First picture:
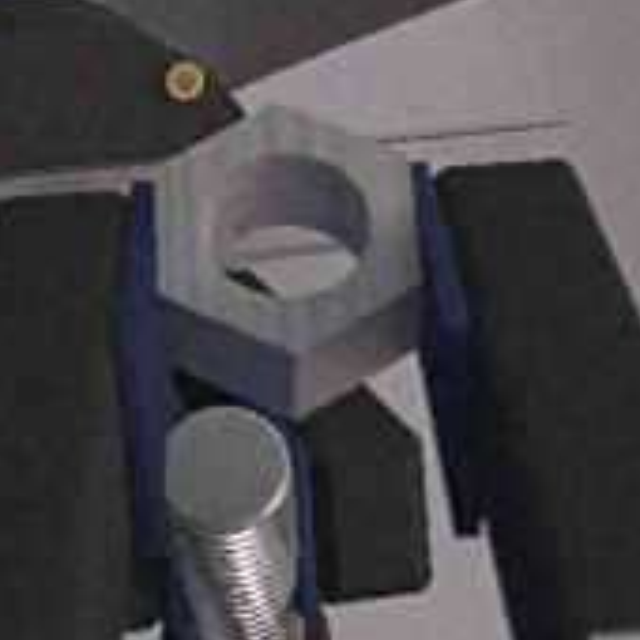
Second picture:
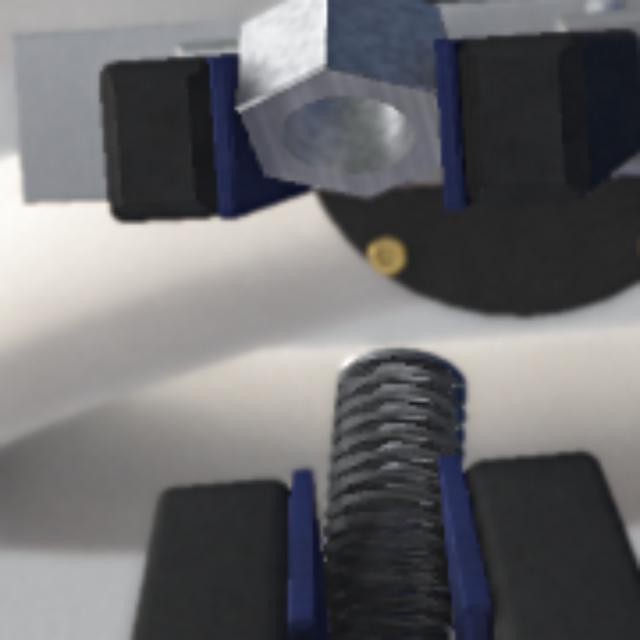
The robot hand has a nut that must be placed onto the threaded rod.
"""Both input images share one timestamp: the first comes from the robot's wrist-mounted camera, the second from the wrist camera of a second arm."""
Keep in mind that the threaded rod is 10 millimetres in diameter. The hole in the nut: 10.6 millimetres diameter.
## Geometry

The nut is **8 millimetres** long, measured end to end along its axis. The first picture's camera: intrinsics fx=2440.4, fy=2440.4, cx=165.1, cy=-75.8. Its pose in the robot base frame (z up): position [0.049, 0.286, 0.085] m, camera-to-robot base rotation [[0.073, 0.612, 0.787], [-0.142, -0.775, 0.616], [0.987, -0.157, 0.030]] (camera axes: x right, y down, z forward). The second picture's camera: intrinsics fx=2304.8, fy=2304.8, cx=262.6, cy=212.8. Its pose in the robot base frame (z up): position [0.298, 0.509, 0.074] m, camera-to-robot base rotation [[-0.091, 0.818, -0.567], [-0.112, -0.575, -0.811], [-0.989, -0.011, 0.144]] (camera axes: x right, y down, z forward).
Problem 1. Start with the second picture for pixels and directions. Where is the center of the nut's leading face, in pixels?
(347, 136)

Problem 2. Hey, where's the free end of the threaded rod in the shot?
(402, 379)

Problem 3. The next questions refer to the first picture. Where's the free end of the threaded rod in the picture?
(221, 466)

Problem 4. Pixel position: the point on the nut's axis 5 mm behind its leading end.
(286, 253)

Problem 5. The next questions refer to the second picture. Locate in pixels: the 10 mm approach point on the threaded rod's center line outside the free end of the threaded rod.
(410, 266)

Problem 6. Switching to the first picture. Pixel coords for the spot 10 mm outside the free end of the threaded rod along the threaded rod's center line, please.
(213, 402)

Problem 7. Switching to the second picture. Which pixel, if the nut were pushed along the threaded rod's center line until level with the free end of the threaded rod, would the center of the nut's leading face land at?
(325, 372)

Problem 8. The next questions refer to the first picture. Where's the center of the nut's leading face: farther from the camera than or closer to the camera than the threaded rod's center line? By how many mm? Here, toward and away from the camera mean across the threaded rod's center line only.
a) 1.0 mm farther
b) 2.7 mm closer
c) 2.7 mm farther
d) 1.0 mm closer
a

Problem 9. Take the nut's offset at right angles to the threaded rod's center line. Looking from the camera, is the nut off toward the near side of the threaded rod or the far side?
Far side

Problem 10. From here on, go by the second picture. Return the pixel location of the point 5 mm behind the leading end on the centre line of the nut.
(349, 85)

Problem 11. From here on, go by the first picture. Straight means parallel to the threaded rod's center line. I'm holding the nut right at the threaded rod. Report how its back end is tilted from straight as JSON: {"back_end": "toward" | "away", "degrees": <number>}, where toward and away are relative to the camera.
{"back_end": "away", "degrees": 1.8}

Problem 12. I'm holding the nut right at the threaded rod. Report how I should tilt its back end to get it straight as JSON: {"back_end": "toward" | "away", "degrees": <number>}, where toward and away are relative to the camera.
{"back_end": "toward", "degrees": 1.8}

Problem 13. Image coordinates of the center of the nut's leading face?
(286, 294)

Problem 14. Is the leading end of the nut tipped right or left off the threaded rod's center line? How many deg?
2.3° left

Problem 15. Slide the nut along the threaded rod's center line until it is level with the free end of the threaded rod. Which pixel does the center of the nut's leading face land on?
(297, 445)
